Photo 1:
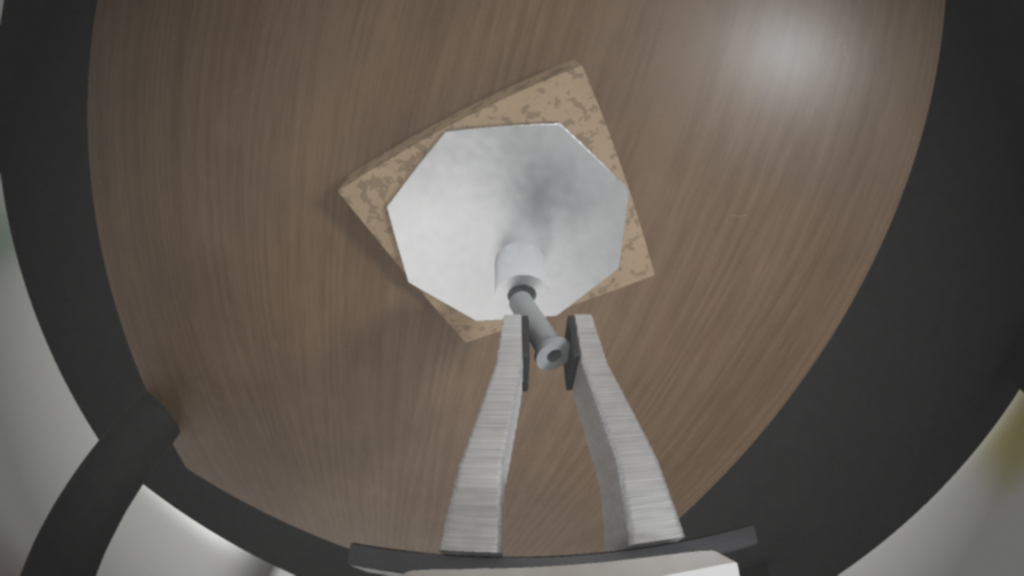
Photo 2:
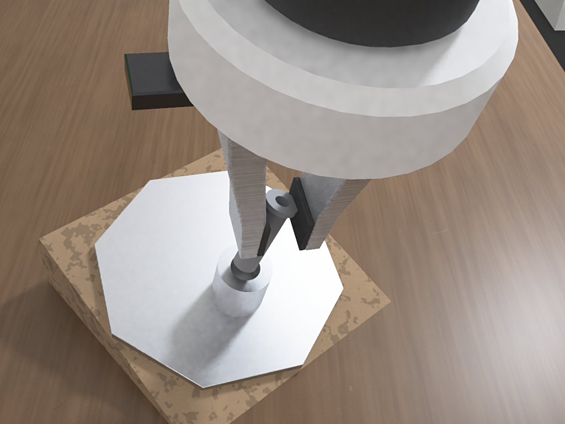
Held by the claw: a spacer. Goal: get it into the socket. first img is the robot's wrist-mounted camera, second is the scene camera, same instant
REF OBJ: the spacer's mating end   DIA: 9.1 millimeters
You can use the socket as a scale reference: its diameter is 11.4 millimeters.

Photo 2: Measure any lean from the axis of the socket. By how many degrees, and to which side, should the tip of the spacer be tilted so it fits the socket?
10° to the right
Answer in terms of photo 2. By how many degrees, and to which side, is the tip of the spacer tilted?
10° to the left
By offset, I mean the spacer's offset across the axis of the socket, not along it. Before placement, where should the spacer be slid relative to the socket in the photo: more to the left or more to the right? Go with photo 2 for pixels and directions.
It should be slid more to the right.
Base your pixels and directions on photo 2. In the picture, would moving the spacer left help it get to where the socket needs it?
No
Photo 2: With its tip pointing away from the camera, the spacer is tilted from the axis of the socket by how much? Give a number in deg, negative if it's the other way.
-17
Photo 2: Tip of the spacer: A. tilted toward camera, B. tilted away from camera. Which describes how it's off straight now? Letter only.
A
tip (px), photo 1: [520, 301]
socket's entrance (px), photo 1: [521, 295]
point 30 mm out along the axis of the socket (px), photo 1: [526, 356]
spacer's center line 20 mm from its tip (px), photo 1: [539, 332]
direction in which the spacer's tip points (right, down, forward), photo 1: [-0.32, -0.50, 0.80]
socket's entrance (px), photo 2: [245, 267]
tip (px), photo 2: [244, 263]
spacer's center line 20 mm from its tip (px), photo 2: [267, 226]
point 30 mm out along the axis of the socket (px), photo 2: [260, 223]
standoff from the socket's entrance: 3.2 mm
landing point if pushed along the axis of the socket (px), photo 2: [243, 267]
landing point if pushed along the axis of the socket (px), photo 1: [519, 295]
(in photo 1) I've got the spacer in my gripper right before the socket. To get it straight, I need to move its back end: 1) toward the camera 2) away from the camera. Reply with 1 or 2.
2
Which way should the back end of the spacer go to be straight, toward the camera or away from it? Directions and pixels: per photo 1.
Away from the camera, by 9°.
